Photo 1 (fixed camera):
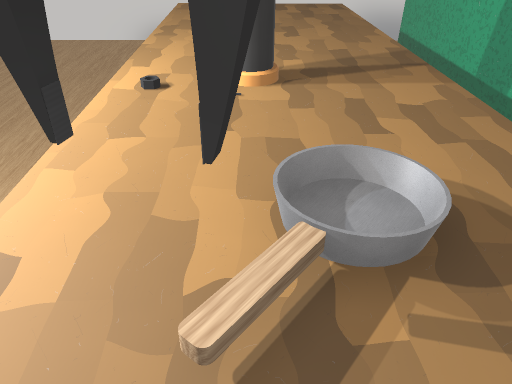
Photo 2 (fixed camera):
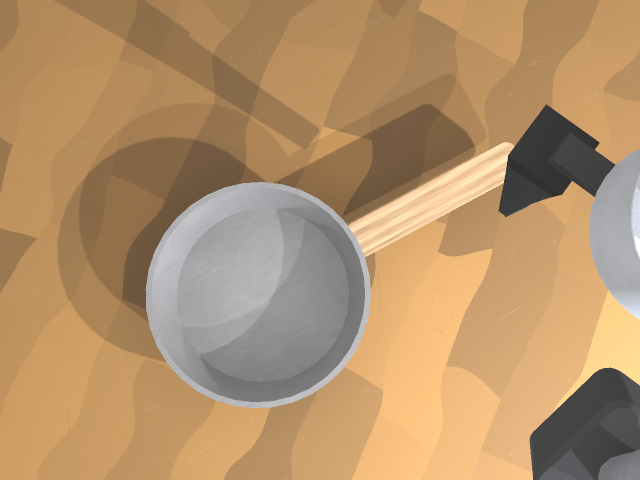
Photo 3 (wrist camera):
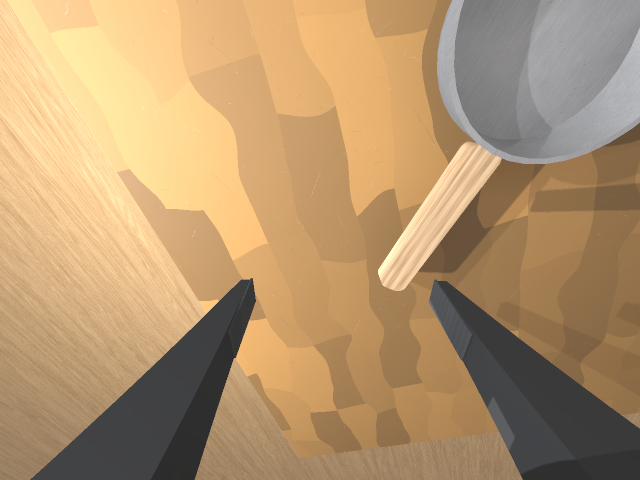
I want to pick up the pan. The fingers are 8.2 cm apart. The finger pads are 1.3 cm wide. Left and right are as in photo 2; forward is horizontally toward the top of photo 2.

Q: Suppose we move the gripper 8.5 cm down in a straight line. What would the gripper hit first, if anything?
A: Nothing
